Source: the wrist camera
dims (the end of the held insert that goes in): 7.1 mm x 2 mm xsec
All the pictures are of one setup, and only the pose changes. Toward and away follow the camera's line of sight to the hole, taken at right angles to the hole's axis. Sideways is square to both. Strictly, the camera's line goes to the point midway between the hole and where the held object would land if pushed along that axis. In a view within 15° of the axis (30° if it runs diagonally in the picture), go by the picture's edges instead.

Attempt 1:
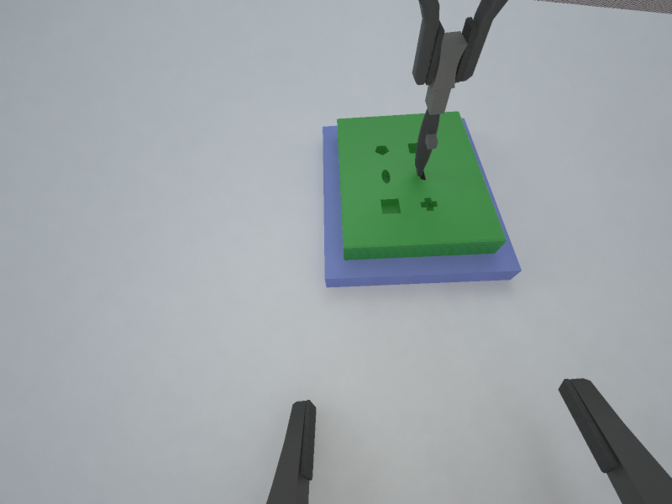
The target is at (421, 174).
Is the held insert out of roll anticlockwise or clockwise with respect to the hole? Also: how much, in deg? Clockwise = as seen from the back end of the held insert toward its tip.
anticlockwise, 0.6°
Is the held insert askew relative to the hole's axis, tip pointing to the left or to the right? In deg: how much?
right, 1.8°
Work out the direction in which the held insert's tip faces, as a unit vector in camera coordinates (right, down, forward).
[0.08, 0.51, 0.86]

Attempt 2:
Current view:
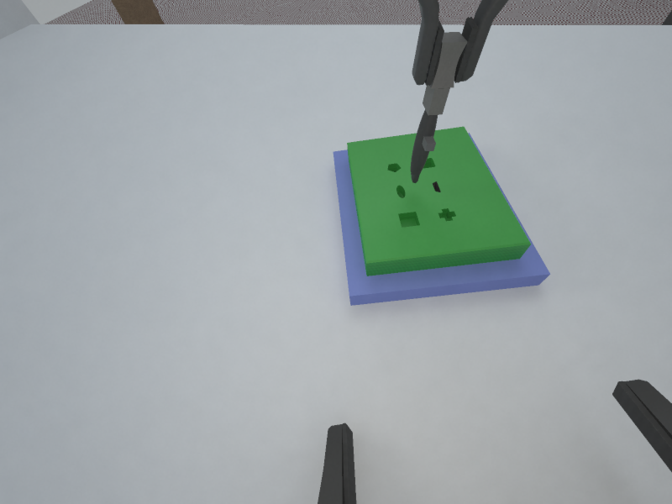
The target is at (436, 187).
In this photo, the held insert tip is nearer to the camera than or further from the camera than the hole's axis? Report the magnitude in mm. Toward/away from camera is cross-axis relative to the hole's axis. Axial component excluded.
nearer, 4.8 mm
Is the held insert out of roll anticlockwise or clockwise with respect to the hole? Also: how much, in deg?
clockwise, 1.0°
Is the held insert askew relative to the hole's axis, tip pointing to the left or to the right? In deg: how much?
left, 4.5°
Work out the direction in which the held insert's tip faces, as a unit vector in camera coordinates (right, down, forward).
[0.02, 0.60, 0.80]

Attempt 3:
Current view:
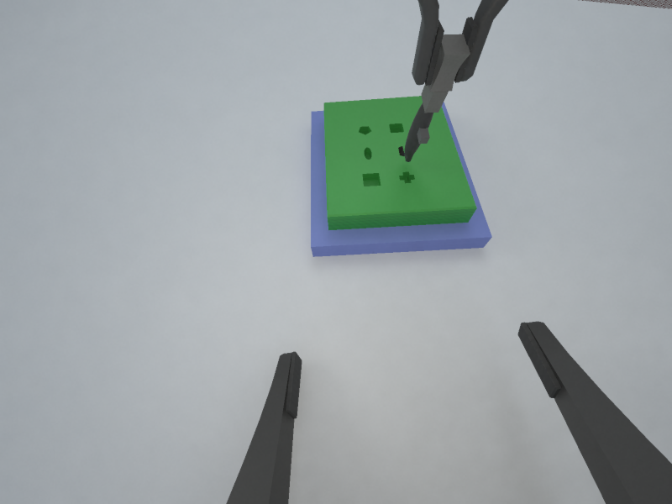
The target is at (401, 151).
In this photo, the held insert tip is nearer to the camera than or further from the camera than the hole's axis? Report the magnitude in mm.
nearer, 7.7 mm
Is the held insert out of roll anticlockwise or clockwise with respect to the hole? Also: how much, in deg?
anticlockwise, 1.4°
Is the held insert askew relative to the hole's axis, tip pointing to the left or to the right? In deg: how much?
left, 6.6°
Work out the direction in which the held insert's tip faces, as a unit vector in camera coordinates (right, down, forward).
[-0.02, 0.32, 0.95]

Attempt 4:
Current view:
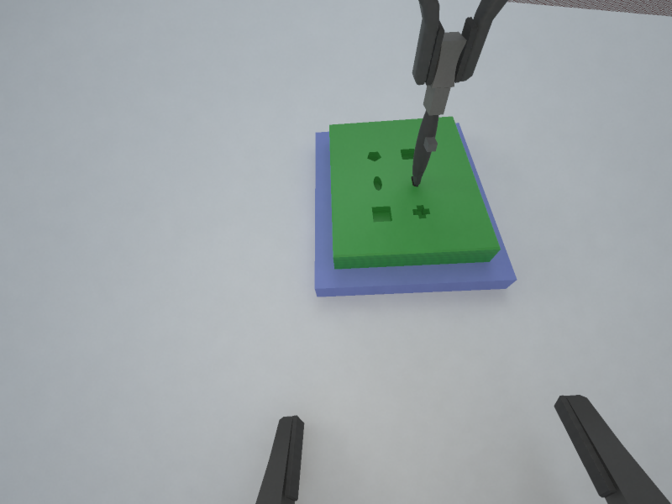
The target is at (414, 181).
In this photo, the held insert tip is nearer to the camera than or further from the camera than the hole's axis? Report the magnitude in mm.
nearer, 1.4 mm
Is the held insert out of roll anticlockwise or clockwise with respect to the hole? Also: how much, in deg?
anticlockwise, 1.9°
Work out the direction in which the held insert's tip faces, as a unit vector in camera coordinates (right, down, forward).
[0.03, 0.63, 0.77]

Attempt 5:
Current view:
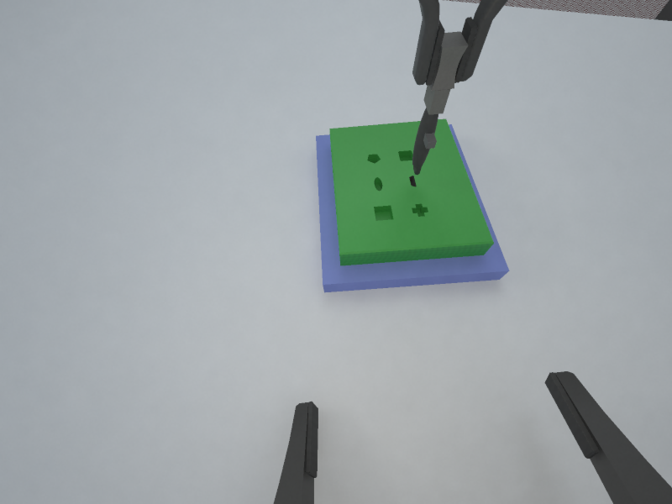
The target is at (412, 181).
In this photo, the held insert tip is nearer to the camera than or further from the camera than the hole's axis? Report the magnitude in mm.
0.0 mm
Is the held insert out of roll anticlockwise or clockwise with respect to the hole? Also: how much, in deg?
0.0°
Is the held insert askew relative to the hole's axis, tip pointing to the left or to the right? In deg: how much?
0.0°
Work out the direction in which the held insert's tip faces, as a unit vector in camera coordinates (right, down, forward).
[0.05, 0.49, 0.87]

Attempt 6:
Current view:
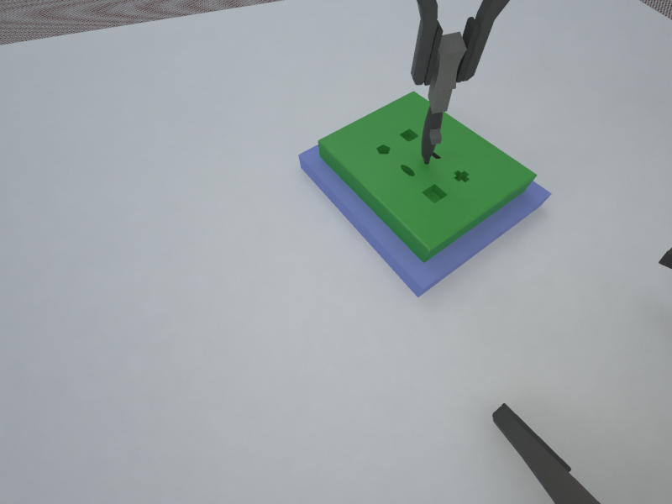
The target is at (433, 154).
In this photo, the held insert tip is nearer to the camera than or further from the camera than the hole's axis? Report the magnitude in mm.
nearer, 5.9 mm
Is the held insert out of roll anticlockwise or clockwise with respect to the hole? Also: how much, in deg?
clockwise, 31.5°
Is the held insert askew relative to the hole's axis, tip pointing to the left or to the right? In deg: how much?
right, 2.9°
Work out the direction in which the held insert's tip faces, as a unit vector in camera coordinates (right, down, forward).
[0.16, 0.36, 0.92]

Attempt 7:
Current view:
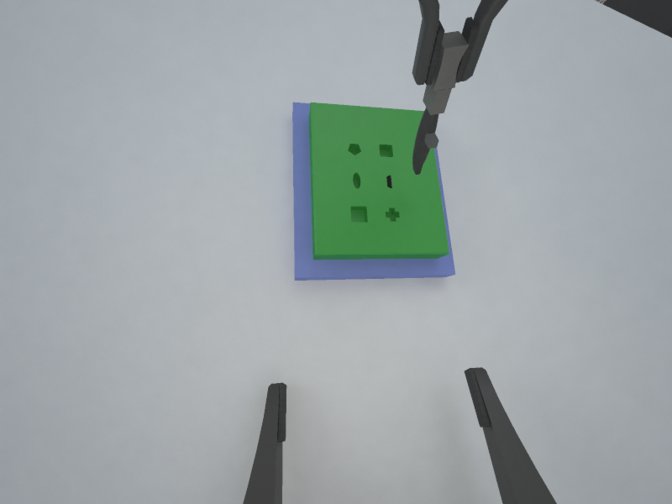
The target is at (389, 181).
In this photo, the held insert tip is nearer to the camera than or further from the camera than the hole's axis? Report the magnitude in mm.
further, 5.6 mm
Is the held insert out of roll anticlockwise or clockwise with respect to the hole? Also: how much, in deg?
anticlockwise, 6.2°
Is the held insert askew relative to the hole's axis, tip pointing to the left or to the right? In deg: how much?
right, 18.7°
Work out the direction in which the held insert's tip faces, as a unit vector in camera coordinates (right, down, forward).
[0.05, 0.49, 0.87]

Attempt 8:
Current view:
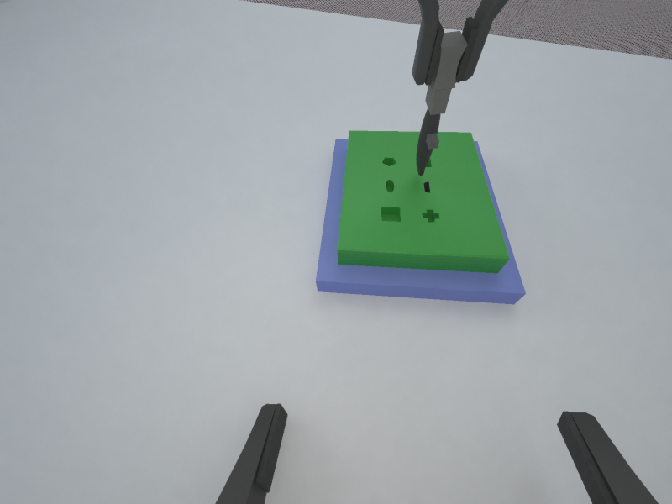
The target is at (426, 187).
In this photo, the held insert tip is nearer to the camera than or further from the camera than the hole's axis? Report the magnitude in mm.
further, 6.1 mm
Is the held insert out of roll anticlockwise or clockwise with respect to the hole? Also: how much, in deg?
anticlockwise, 8.3°
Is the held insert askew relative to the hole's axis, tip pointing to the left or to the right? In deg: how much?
right, 0.6°
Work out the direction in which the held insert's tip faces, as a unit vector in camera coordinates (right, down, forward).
[0.09, 0.50, 0.86]
